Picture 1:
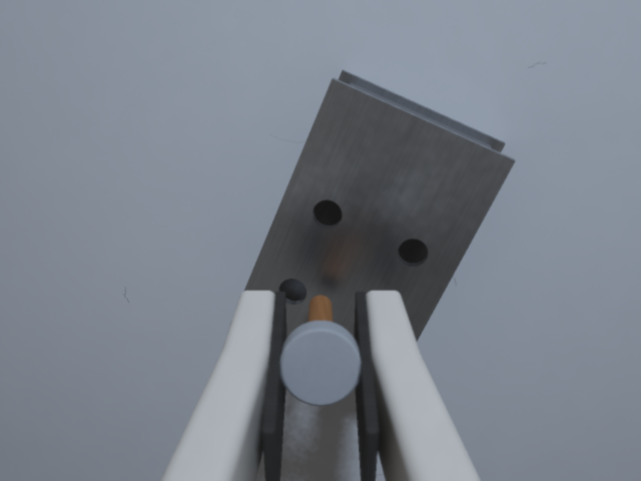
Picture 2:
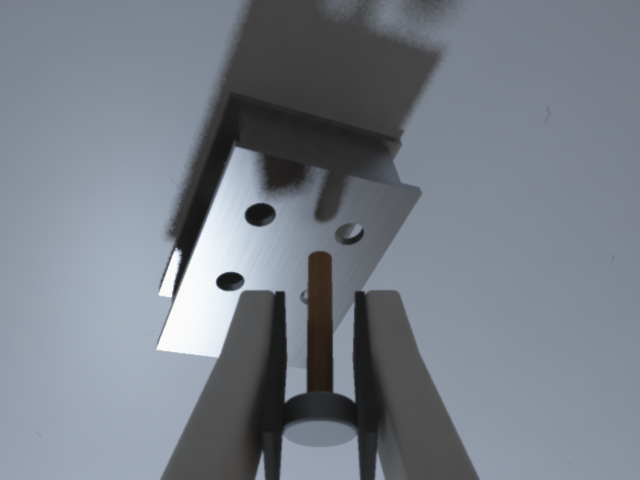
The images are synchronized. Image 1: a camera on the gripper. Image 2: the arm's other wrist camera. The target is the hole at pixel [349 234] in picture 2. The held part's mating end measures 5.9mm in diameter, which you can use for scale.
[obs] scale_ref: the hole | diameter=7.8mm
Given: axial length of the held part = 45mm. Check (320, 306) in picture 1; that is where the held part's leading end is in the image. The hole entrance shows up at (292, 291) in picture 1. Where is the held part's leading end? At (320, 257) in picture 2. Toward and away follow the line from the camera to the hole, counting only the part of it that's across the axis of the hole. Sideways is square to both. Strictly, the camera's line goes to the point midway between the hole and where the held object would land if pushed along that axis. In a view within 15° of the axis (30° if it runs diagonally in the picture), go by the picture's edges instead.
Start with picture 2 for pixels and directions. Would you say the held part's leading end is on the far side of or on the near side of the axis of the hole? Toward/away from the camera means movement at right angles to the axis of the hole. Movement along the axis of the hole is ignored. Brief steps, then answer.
Picture 2: tip at (320, 257), hole at (349, 234)
Picture 1: tip at (320, 306), hole at (292, 291)
Let g be the gap along the axis, d the offset away from picture 2's camera, and s the offset to the right in picture 2
s ≈ -8.6 mm
In picture 2 it looks 3.9 mm out along the axis: 0.7 g + 0.72 d + 0.03 s = 3.9
In picture 1 it looks 0.4 mm out along the axis: 0.44 g - 0.75 d + 0.49 s = 0.4
Solving: g = 7.7 mm, d = -1.7 mm
Answer: Near side
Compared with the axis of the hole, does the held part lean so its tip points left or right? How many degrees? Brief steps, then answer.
Tip at (320, 257)
30 mm back along its center line: (320, 368)
If it were straight, that would be at (340, 355)
The difference has a component of 23.3 px left
At about 4.57 px/mm, that's 23.3 / 4.57 = 5.1 mm
Its tail end leans asin(5.1 / 30) = 10° that way, so its tip points right
Answer: 10° right
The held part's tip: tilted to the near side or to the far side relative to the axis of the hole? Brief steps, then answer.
Tip at (320, 257)
30 mm back along its center line: (320, 368)
If it were straight, that would be at (340, 355)
The difference has a component of 11.5 px to the far side
At about 2.72 px/mm, that's 11.5 / 2.72 = 4.2 mm
Its tail end leans asin(4.2 / 30) = 8° that way, so its tip points to the near side
Answer: Near side
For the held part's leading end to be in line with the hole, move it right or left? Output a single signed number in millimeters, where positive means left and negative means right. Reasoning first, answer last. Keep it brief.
Tip at (320, 257), hole at (349, 234)
Gap along the axis ≈ 7.7 mm
Pushed straight in, it lands at (315, 237)
Its miss has a component of 33.4 px left
Scale that way ≈ 3.89 px/mm
Offset = 33.4 / 3.89 = 8.6 mm
Answer: -8.6
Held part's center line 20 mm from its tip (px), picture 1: (320, 329)
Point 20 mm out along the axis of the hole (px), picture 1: (277, 324)
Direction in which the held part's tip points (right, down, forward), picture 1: [0.00, -0.17, 0.99]
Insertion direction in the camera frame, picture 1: [0.14, -0.33, 0.93]
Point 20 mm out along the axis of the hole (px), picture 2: (364, 291)
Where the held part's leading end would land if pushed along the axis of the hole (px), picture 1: (324, 294)
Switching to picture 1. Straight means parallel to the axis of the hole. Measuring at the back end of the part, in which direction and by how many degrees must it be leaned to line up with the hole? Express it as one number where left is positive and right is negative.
+4°
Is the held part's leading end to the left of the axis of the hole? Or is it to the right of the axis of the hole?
Right
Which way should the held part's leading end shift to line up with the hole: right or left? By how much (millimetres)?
8.3 mm left
